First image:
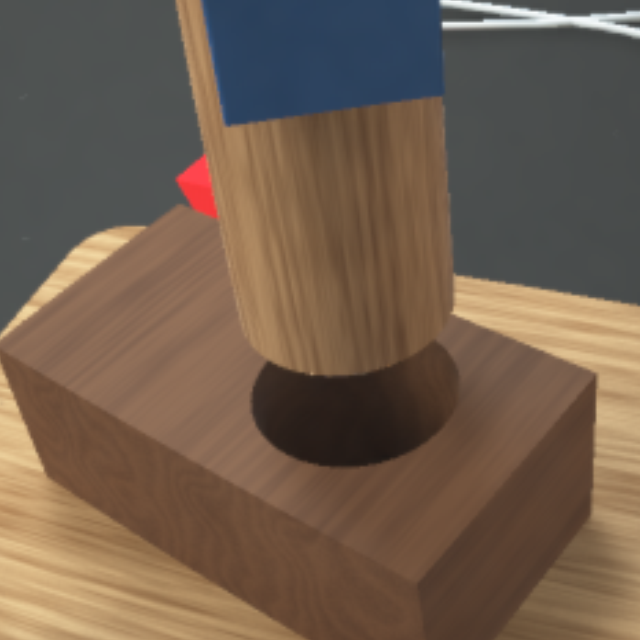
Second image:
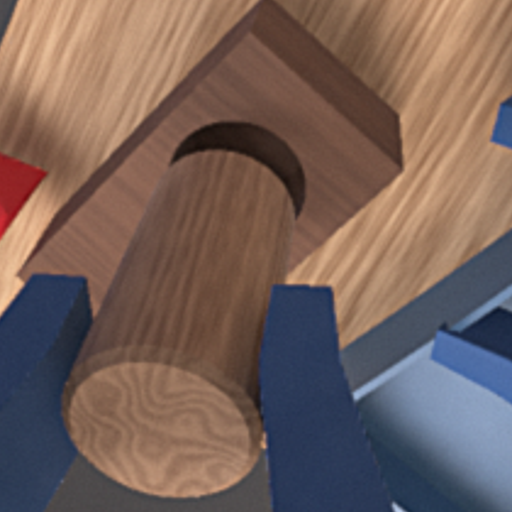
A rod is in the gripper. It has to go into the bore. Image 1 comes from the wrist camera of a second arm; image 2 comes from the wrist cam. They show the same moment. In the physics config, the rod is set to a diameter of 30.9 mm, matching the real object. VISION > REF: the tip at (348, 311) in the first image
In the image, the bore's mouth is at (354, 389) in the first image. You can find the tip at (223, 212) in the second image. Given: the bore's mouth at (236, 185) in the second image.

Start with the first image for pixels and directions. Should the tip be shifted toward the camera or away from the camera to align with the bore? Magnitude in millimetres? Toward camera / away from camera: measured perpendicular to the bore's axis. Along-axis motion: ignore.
0.8 mm toward

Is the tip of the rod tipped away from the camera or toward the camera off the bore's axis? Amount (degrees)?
0°
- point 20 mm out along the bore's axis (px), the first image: (339, 285)
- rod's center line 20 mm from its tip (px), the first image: (332, 195)
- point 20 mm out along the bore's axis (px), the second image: (223, 228)
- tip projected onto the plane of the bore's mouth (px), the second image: (232, 182)
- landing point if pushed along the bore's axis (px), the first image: (359, 384)
